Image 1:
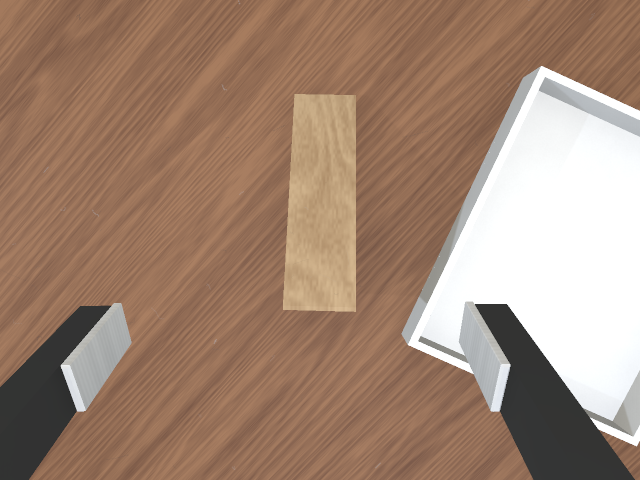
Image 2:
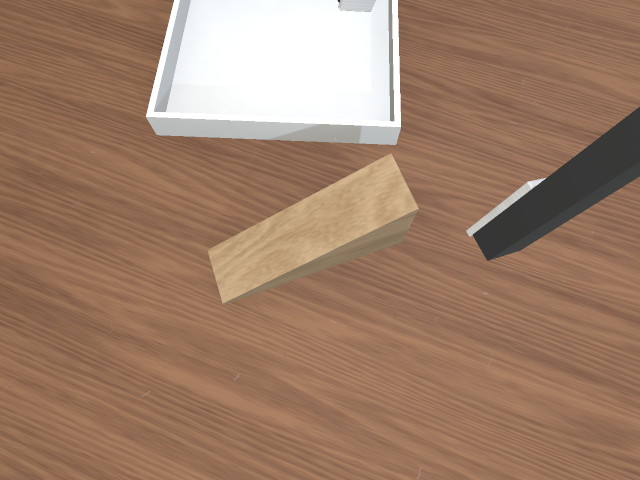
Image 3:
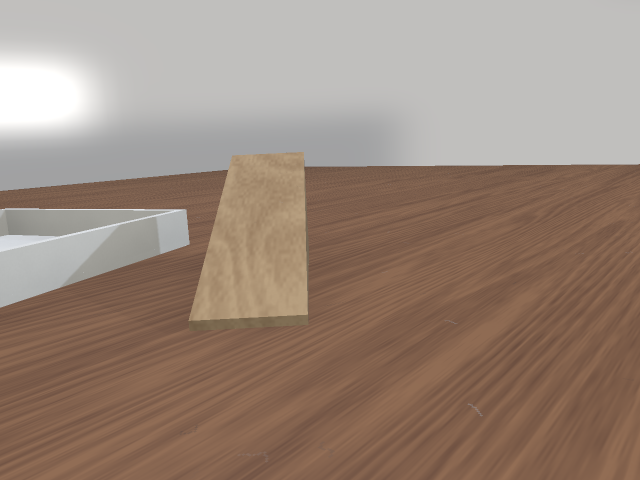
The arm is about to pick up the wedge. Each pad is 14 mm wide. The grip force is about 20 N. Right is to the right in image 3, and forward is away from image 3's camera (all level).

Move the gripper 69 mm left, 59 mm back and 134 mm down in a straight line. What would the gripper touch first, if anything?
The wedge
